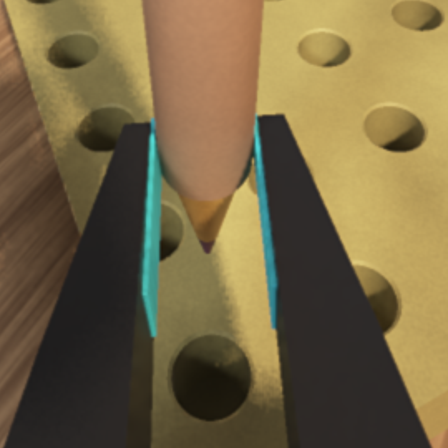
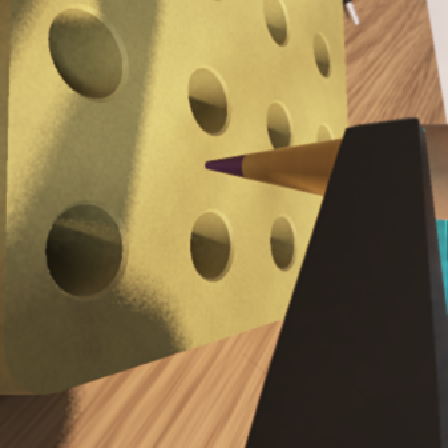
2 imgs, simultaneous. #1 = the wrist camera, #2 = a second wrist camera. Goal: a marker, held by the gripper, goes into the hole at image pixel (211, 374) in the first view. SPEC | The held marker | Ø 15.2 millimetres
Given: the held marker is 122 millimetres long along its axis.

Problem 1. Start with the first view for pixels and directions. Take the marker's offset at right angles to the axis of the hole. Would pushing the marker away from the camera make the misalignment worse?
Yes

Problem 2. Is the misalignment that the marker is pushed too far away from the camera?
Yes

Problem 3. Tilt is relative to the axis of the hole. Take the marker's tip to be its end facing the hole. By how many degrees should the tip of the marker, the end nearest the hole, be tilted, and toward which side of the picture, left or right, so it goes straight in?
2° to the right

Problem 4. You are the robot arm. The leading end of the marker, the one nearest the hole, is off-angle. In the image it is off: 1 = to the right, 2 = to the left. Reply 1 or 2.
2

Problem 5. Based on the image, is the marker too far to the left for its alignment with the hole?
No

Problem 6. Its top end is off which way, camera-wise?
Toward the camera.

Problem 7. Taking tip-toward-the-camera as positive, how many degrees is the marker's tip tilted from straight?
-6 degrees

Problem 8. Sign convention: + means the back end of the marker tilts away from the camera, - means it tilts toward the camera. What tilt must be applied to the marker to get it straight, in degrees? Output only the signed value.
+6
